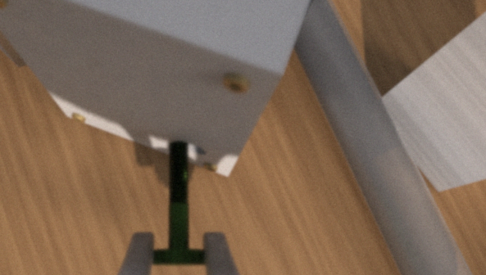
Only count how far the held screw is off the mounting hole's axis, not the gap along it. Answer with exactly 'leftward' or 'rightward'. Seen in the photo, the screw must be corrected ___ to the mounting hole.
rightward

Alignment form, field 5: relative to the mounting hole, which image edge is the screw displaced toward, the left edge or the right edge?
Left edge

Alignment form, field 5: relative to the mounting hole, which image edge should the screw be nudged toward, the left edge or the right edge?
Right edge

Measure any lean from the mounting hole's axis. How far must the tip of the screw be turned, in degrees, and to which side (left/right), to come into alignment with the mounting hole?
21 degrees, right

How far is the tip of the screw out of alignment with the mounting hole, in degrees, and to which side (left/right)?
21 degrees, left

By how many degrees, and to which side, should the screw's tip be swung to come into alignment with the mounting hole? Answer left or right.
21 degrees, right

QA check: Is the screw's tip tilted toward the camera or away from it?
The tip is tilted 4° away from the camera.

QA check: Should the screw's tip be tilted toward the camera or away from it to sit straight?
The tip should be tilted 4° toward the camera.

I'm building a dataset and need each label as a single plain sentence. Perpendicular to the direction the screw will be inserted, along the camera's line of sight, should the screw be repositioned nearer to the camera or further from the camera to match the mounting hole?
It should be repositioned further from the camera.

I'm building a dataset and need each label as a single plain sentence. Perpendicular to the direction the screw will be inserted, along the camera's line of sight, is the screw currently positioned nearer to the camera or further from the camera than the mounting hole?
It is positioned nearer to the camera.

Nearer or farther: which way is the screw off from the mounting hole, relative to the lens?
Nearer
